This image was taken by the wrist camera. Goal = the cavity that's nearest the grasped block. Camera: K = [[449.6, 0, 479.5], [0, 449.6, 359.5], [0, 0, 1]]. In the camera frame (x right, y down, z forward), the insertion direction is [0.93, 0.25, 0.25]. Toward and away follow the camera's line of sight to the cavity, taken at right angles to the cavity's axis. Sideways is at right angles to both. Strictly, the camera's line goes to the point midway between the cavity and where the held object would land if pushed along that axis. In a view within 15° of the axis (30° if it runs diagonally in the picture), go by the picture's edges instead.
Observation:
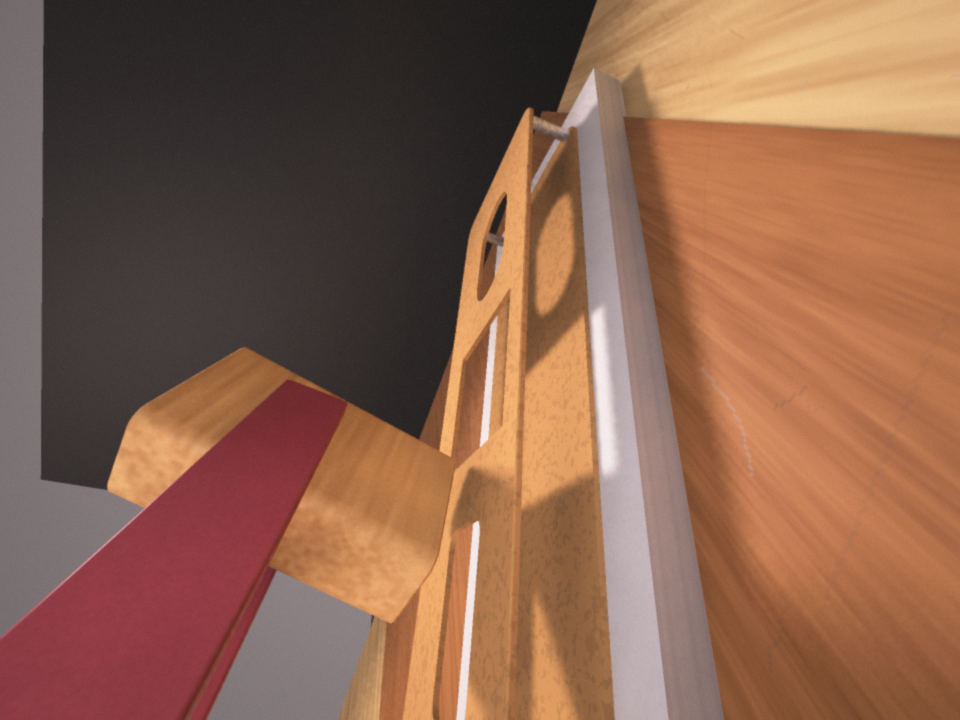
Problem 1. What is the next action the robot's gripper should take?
Tilt the grasped block's tail end 16 deg toward the bottom of the picture, pivoting on its tip. Twist it 34 deg clockwise, as seen from its tail end. Move the grasped block 19 mm toward the bottom of the picture and 3 mm to the near side. Then slide it straight in.
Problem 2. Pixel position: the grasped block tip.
(428, 531)
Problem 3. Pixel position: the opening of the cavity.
(456, 616)
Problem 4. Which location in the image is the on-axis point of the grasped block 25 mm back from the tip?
(344, 489)
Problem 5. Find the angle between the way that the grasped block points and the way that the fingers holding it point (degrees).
94
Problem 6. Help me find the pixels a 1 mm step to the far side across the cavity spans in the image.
1.2
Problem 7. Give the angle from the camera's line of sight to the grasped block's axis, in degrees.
78
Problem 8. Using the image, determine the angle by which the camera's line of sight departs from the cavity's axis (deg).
73
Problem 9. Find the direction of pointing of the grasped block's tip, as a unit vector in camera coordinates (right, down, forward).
[0.86, 0.49, 0.13]
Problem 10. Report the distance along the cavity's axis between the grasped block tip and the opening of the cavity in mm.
10 mm
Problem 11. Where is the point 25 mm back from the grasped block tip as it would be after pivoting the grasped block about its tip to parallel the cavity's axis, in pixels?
(334, 516)
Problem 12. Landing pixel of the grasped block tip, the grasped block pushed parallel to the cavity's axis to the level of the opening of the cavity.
(462, 537)
